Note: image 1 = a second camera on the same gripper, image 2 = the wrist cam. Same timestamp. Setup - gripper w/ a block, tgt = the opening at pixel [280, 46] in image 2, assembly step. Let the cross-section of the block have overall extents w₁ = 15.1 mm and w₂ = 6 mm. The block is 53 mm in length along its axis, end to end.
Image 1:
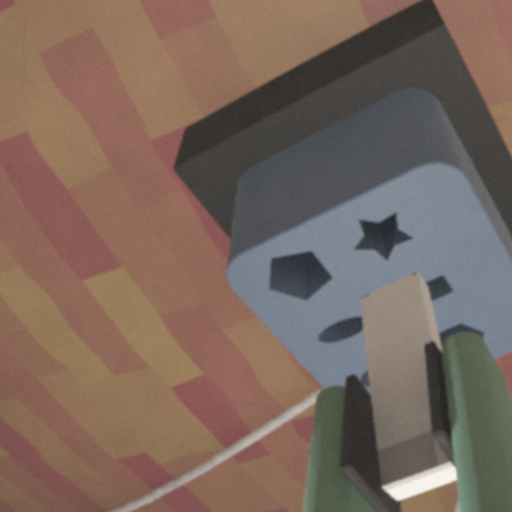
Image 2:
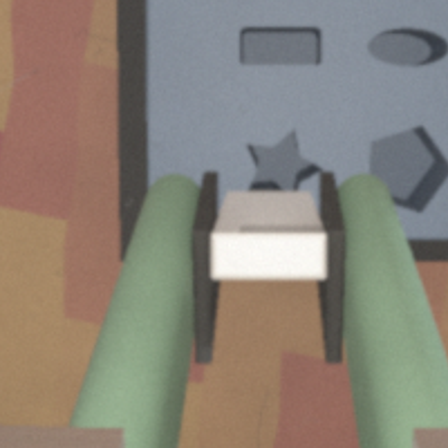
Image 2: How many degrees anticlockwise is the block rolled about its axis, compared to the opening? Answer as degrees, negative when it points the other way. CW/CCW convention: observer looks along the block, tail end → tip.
0

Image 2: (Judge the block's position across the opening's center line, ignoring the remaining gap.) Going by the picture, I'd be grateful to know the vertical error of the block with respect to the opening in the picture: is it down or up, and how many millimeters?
Down, 30 mm

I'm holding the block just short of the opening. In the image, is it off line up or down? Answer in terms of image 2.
down
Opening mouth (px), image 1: (422, 295)
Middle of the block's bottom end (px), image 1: (393, 290)
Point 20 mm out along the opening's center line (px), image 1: (433, 344)
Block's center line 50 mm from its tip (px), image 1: (424, 470)
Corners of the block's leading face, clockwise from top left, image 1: (361, 295), (416, 271), (425, 285), (372, 309)
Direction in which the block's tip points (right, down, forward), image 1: [-0.11, -0.52, 0.85]
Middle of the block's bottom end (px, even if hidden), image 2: (268, 207)
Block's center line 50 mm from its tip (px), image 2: (268, 253)
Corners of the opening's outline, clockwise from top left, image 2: (239, 27), (321, 27), (321, 65), (239, 65)
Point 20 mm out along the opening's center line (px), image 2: (282, 42)
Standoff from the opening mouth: 27 mm
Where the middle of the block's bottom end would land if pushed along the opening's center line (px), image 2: (268, 191)
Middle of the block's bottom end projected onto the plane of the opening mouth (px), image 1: (382, 221)
